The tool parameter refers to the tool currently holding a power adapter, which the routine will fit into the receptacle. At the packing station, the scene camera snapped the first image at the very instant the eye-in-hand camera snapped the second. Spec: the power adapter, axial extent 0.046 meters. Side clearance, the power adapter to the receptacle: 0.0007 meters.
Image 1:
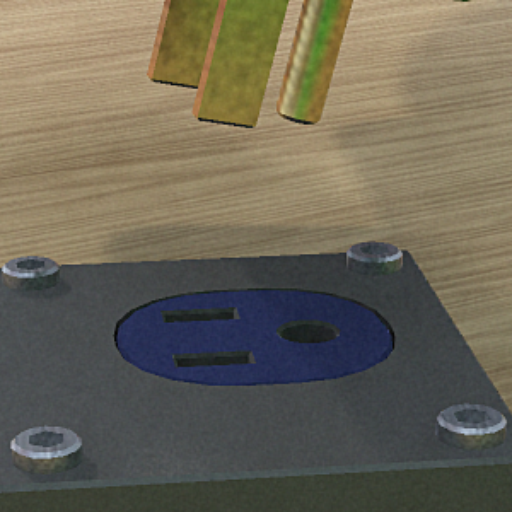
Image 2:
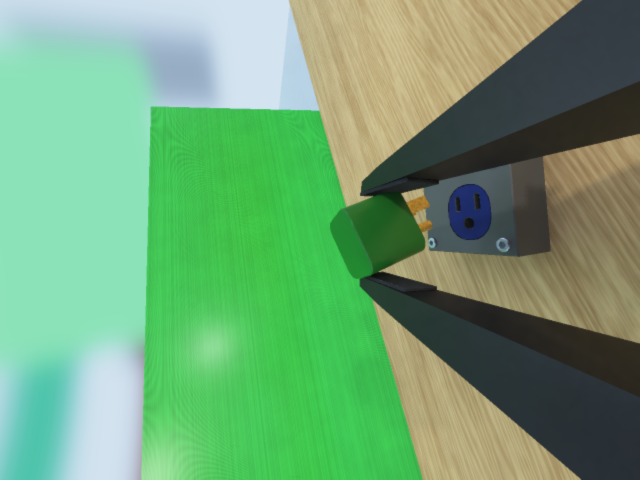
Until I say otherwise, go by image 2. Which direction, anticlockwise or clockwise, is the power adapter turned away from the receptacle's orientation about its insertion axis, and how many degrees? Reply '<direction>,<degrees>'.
anticlockwise,15
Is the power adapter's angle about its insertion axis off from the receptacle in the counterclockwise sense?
Yes.
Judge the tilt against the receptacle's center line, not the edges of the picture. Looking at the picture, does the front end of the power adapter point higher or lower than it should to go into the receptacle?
higher
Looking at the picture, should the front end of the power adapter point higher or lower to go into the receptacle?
lower
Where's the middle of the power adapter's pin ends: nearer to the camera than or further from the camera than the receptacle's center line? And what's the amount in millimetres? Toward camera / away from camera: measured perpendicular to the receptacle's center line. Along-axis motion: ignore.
further, 2.7 mm
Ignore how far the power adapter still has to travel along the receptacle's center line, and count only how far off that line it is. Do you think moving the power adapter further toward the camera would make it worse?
No
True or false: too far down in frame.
False
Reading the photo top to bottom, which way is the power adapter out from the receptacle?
Toward the top
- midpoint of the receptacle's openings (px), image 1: [254, 333]
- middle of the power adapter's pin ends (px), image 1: [245, 110]
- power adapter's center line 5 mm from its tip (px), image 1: [257, 62]
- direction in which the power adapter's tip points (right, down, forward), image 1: [-0.25, 0.90, 0.36]
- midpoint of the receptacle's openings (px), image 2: [467, 212]
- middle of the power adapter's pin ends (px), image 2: [424, 214]
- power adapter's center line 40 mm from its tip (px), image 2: [358, 241]
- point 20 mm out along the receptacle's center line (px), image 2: [436, 215]
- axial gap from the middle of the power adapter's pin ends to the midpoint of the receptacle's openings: 25.3 mm
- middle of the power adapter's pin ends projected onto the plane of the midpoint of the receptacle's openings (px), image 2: [463, 210]
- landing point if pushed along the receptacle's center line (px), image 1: [244, 343]
